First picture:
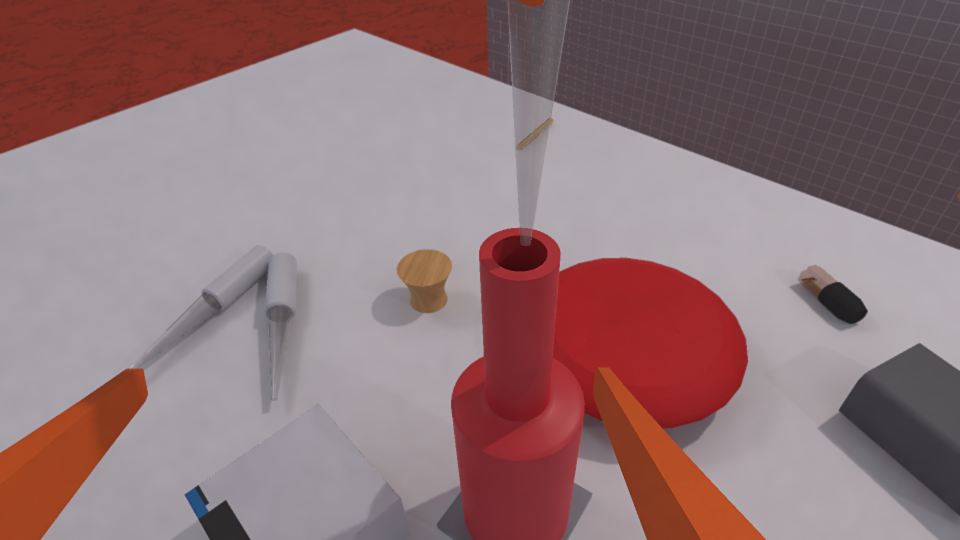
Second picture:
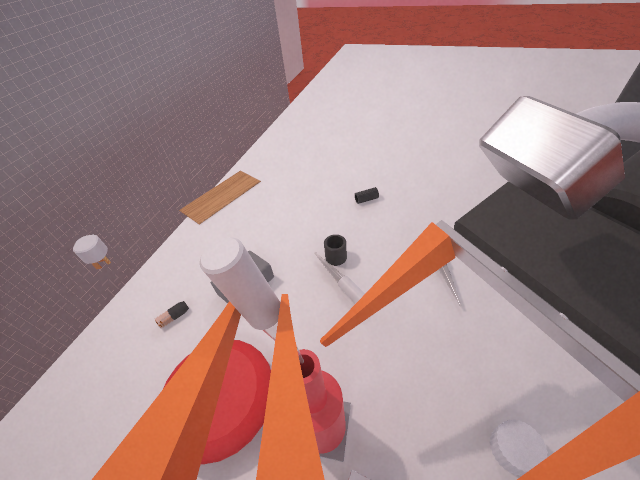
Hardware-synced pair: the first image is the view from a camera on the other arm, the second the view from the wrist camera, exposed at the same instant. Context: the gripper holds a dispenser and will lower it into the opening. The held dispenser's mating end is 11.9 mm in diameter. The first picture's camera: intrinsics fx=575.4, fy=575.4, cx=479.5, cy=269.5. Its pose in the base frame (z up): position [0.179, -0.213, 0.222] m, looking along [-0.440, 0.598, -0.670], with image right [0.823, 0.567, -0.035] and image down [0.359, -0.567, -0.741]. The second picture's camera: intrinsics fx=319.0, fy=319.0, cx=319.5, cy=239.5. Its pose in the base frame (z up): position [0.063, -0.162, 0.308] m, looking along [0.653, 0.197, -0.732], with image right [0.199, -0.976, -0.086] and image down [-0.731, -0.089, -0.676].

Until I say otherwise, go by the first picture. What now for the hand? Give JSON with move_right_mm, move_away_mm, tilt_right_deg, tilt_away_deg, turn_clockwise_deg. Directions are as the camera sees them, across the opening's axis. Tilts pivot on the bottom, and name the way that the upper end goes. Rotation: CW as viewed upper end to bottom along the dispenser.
{"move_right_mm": -1.3, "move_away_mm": 0.4, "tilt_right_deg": -2, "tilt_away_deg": -9, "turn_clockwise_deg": 0}
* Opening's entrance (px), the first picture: (519, 252)
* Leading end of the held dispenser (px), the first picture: (525, 243)
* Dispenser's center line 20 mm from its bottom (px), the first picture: (529, 162)
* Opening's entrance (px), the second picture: (302, 366)
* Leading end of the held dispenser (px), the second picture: (301, 361)
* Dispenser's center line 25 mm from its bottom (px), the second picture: (287, 342)
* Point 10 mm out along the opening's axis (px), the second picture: (300, 358)
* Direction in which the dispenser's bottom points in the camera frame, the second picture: [0.23, 0.64, 0.73]
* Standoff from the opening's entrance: 3 mm
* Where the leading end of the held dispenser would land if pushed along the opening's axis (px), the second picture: (302, 363)
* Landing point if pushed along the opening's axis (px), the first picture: (525, 253)
